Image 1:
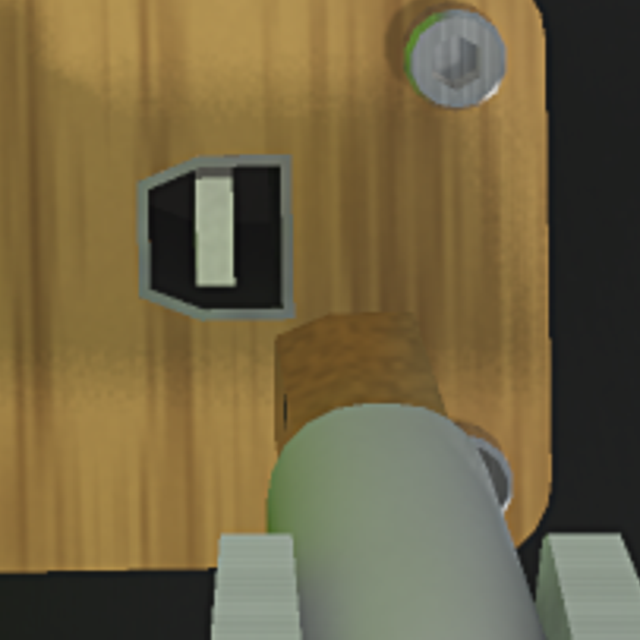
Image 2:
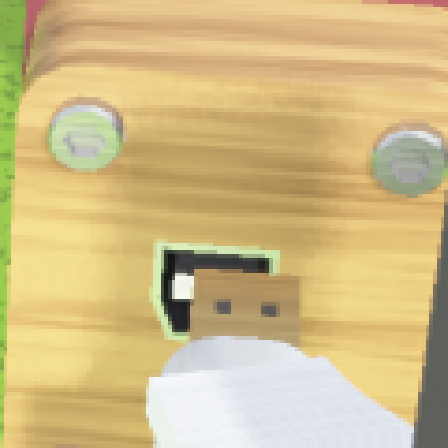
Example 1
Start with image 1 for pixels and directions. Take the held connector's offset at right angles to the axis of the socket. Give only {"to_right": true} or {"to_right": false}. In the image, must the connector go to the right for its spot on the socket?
{"to_right": false}
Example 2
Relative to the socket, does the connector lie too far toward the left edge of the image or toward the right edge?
It lies too far toward the right edge.
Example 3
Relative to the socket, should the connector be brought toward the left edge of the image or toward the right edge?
It should be brought toward the left edge.
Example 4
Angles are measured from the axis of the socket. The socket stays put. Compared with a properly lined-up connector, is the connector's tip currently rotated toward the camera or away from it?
The tip is rotated 2° toward the camera.
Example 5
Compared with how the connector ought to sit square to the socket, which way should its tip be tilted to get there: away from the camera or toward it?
Away from the camera
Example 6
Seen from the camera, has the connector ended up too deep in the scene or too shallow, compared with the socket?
Too deep
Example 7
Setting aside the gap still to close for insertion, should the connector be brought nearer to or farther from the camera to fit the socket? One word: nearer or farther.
nearer
